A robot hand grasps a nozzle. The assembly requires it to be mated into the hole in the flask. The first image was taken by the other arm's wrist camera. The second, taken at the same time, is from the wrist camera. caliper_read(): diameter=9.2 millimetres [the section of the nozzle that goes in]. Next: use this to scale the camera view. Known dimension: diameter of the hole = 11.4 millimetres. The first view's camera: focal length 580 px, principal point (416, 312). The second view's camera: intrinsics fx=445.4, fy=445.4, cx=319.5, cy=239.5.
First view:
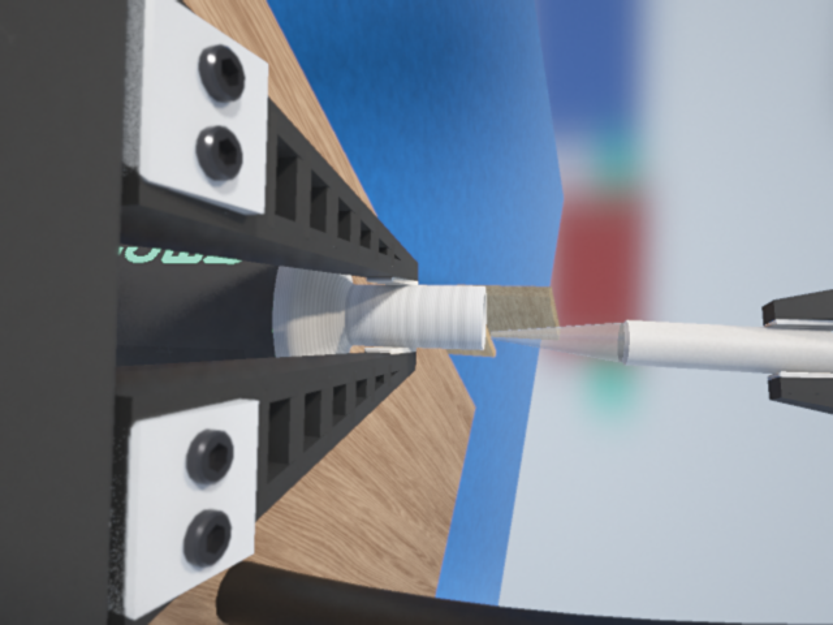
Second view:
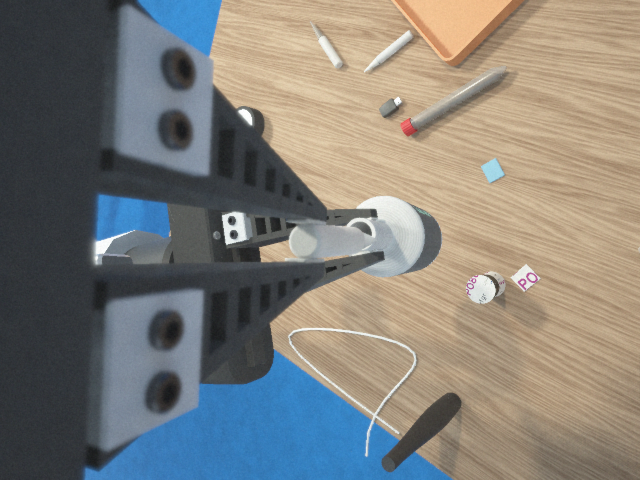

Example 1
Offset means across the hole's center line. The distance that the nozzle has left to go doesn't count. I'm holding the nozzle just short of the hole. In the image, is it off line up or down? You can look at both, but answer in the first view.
down
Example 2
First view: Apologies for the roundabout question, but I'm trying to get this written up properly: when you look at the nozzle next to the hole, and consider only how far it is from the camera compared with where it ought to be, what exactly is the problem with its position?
It's too far from the camera
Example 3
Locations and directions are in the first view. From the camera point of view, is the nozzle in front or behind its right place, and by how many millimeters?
Behind, 6.8 mm
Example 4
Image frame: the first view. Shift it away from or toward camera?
Toward
